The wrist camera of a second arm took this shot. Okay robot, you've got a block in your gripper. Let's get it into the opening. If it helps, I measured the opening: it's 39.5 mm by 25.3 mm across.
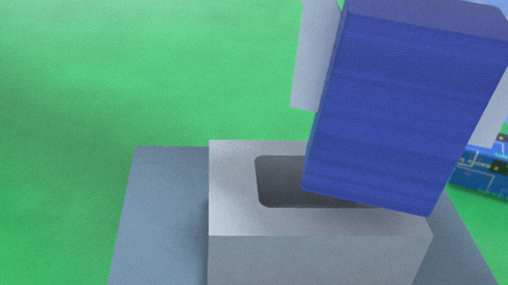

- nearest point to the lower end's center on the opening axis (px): (322, 154)
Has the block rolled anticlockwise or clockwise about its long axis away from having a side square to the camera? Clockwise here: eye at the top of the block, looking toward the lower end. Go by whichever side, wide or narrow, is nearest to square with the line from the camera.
anticlockwise
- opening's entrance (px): (316, 180)
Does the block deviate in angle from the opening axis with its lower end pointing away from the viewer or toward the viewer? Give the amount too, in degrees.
toward, 1°
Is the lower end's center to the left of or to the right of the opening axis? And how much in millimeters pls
right, 13.6 mm
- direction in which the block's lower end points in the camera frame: [-0.10, 0.78, 0.62]
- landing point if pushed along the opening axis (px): (356, 205)
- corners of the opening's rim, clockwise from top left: (253, 155), (366, 156), (388, 208), (259, 207)
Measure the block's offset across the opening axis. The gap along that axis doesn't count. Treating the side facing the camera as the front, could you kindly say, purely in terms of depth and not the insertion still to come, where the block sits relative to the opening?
In front of it
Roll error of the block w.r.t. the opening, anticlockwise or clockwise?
clockwise
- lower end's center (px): (364, 179)
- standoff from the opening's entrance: 10.8 mm
